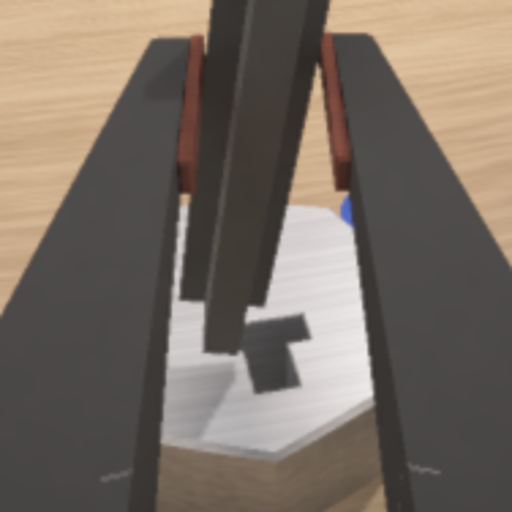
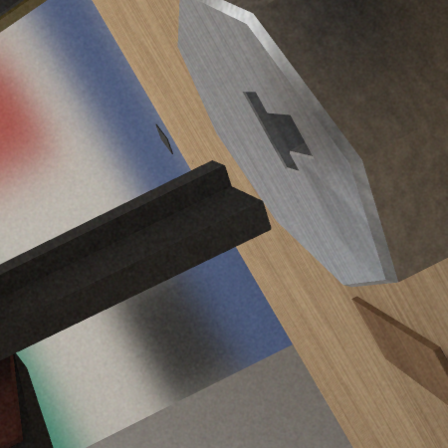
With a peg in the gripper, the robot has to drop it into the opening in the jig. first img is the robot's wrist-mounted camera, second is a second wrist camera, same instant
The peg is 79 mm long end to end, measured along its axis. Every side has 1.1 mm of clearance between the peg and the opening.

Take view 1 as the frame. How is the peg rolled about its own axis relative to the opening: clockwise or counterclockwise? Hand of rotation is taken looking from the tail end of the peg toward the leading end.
clockwise
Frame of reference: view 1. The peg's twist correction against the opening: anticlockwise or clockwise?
The twist correction is anticlockwise.
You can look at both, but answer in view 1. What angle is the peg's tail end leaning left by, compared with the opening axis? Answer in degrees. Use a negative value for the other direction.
-8
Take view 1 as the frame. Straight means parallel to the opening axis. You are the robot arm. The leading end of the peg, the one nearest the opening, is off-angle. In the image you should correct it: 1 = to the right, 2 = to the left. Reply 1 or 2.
1
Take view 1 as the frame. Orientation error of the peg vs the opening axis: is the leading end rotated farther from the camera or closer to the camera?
farther
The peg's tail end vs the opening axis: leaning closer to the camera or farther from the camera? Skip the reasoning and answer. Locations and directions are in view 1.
closer
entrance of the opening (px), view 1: [267, 354]
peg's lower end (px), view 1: [221, 319]
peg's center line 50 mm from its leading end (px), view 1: [255, 117]
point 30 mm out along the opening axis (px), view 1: [265, 239]
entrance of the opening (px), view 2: [281, 133]
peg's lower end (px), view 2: [245, 203]
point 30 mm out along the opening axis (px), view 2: [140, 215]
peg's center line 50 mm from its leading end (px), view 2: [15, 314]
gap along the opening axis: 11.8 mm
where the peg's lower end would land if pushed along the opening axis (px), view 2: [302, 171]
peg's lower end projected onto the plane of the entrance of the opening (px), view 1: [224, 360]
